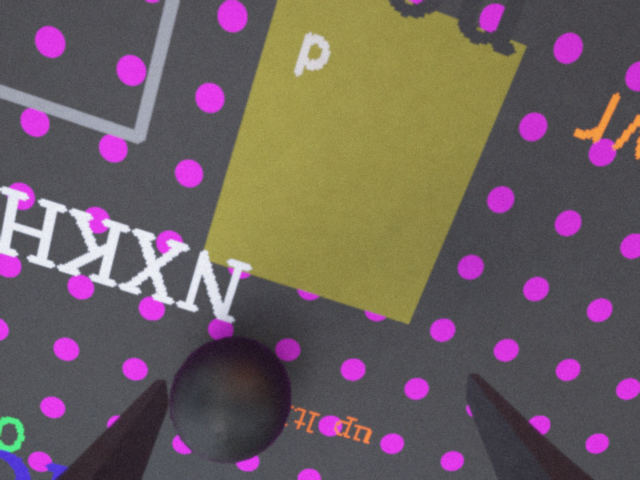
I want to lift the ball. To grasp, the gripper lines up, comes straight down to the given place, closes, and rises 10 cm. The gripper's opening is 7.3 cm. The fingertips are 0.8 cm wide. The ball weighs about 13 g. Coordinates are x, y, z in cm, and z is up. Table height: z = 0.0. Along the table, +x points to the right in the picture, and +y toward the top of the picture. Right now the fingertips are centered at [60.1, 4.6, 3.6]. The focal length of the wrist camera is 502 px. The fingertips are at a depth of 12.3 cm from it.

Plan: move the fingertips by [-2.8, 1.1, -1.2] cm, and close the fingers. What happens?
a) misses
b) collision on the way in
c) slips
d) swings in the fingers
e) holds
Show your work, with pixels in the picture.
Open fingertips: [68, 328] and [350, 323]
Their height above the table: 2.5 cm
Way in: clear.
Between the pads: nothing. They close 0.7 cm to the side of it.
Answer: a

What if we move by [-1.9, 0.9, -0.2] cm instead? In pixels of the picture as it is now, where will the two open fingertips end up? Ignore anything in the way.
[89, 356] and [390, 350]

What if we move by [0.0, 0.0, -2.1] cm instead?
[188, 350] and [444, 345]

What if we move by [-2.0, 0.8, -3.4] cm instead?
[131, 307] and [370, 302]

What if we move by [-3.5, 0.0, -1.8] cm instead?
[59, 356] and [322, 350]
